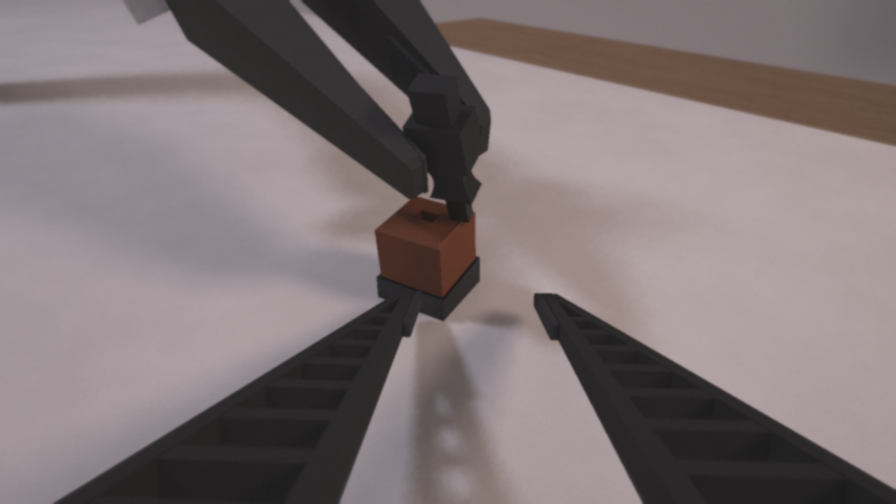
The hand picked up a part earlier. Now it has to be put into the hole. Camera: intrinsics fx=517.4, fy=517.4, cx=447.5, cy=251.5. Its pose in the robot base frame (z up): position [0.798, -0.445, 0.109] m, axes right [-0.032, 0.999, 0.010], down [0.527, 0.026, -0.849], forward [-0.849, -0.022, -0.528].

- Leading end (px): (461, 217)
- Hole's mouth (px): (426, 215)
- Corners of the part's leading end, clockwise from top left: (454, 210), (473, 214), (469, 223), (450, 219)
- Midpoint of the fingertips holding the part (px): (452, 159)
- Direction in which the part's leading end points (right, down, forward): [0.18, 0.62, 0.76]
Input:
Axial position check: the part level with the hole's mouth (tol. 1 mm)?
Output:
Yes
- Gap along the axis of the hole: 0.8 mm
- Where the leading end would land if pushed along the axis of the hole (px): (461, 219)
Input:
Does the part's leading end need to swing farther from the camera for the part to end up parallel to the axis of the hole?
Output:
No
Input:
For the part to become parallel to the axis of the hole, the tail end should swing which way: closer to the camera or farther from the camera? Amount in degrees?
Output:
Farther, 14°
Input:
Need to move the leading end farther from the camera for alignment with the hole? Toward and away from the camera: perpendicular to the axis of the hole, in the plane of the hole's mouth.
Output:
Yes
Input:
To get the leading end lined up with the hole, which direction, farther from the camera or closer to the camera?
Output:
Farther
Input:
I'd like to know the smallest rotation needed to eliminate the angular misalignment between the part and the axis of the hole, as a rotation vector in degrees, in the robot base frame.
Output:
[-8, -14, 0]
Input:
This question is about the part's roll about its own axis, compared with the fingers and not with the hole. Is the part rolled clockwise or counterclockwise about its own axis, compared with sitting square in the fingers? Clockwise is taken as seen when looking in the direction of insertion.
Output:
Counterclockwise
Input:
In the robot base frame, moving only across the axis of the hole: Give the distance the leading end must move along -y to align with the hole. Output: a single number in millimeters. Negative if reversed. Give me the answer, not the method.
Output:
11.5
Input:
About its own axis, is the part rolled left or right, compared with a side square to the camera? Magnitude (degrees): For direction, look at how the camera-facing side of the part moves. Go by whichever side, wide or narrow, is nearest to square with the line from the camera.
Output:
Left, 31°
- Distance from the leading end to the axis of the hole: 11.8 mm
